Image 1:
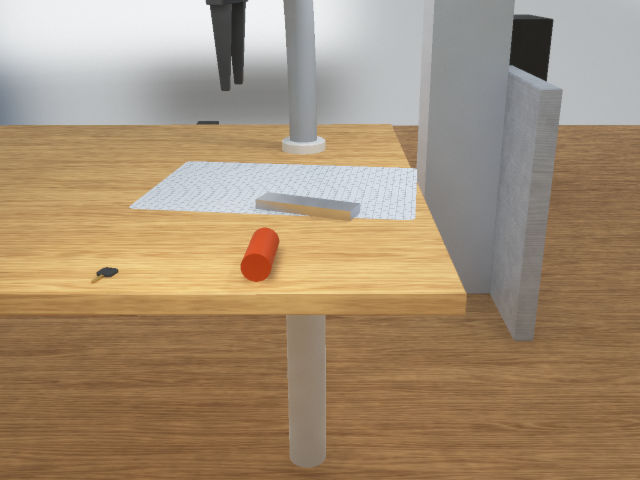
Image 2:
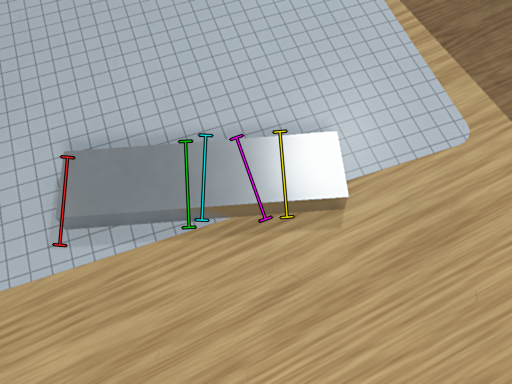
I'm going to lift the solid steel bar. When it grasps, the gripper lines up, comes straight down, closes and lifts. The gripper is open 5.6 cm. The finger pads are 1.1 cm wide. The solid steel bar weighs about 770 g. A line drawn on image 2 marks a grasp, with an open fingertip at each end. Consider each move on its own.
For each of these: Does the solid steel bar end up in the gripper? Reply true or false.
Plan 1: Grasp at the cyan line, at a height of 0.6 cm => true
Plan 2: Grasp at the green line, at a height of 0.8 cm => true
